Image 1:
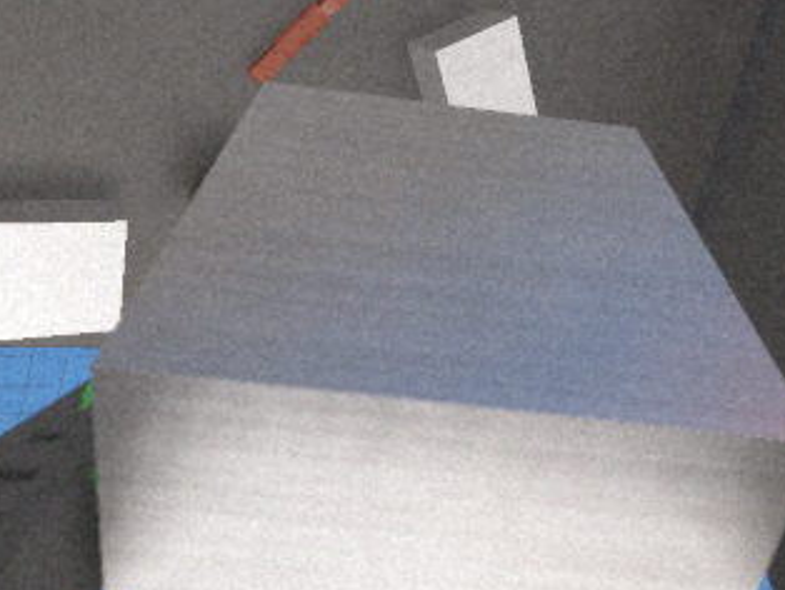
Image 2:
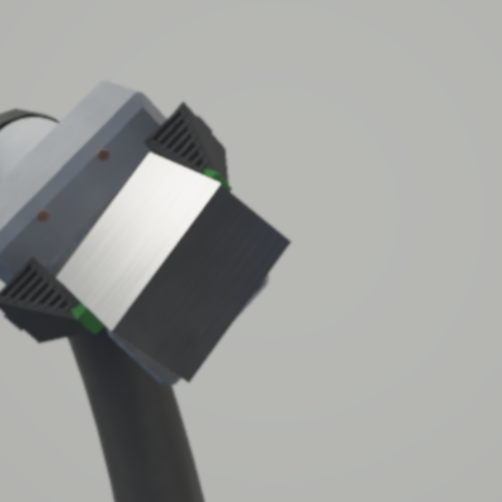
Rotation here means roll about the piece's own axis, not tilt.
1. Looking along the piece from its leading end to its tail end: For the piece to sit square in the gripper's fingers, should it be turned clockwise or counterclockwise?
Clockwise
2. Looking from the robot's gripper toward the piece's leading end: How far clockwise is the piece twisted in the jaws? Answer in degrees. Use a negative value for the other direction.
7
